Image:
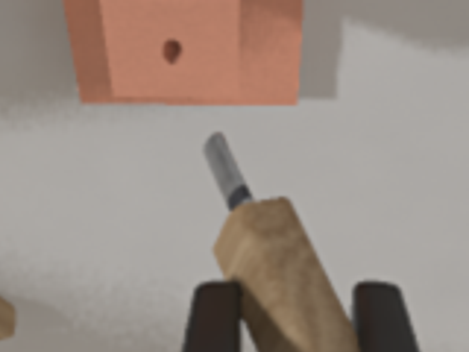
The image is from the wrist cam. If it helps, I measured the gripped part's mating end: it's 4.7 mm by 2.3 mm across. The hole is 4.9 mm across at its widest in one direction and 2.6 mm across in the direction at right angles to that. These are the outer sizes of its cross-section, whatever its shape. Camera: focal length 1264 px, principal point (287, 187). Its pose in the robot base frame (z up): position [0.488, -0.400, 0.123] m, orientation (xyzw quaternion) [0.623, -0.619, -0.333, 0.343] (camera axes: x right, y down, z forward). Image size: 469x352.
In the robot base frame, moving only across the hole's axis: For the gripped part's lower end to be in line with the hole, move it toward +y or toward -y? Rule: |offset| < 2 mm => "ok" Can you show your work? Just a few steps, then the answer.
Move to the right ≈ -5.2 mm, along [-0.07, -1.00, 0.00]
Move away from the viewer ≈ 0.3 mm, along [-1.00, 0.07, 0.00]
y: -5.2 × -1.0 + 0.3 × 0.07 = 5.2 mm
So: +y

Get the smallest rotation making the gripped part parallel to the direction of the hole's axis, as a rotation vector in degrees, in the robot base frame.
[-22, 2, 0]

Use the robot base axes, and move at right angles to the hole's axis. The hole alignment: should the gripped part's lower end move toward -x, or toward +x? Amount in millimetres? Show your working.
Move to the right ≈ -5.2 mm, along [-0.07, -1.00, 0.00]
Move away from the viewer ≈ 0.3 mm, along [-1.00, 0.07, 0.00]
x: -5.2 × -0.07 + 0.3 × -1.0 = 0.1 mm
So: +x, 0.1 mm

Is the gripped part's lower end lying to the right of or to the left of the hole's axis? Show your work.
Tip at (212, 143), hole at (172, 51)
Gap along the axis ≈ 13.6 mm
Pushed straight in, it lands at (215, 52)
Its miss has a component of 42.4 px to the right
Scale that way ≈ 8.22 px/mm
Offset = 42.4 / 8.22 = 5.2 mm
So: Right

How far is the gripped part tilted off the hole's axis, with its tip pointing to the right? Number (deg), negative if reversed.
-22

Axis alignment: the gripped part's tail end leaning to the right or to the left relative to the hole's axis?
Right

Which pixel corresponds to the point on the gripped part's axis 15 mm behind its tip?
(261, 248)

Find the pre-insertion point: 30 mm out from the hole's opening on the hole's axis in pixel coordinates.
(162, 266)

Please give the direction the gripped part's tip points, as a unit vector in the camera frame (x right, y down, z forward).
[-0.39, -0.79, 0.47]
